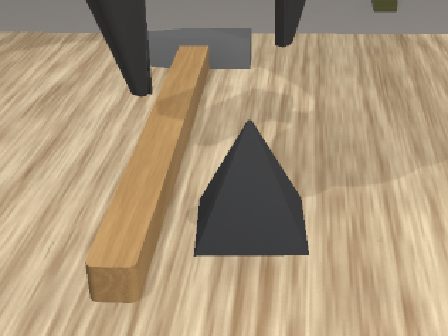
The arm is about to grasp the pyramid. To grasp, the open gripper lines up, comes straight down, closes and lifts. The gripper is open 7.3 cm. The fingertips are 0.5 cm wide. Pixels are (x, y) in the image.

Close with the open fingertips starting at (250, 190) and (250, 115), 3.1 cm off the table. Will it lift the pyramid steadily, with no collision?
Yes
